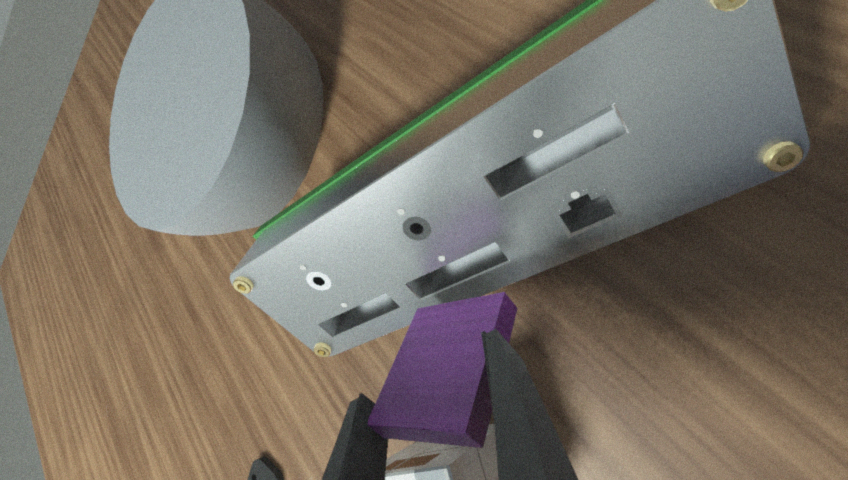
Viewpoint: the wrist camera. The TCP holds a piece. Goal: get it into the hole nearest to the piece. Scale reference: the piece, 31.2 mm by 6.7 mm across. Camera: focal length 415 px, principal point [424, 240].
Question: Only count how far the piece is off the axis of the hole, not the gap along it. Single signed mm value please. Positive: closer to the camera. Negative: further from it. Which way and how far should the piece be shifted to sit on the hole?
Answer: 3.5
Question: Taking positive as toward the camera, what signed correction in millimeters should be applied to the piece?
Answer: +3.5 mm
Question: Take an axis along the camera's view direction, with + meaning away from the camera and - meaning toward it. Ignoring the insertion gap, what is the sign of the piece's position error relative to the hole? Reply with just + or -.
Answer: +
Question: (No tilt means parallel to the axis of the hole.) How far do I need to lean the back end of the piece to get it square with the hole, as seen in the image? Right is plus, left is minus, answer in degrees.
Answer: 12°
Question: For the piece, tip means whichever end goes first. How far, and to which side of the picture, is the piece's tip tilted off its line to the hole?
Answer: 12° to the right
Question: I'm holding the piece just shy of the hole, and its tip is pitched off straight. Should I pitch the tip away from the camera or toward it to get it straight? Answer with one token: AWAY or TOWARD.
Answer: AWAY
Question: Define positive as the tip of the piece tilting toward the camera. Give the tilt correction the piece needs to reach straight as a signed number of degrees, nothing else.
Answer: -9
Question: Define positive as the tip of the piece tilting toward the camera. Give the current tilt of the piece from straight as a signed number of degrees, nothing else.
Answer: 9
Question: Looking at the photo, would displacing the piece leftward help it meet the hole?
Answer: Yes
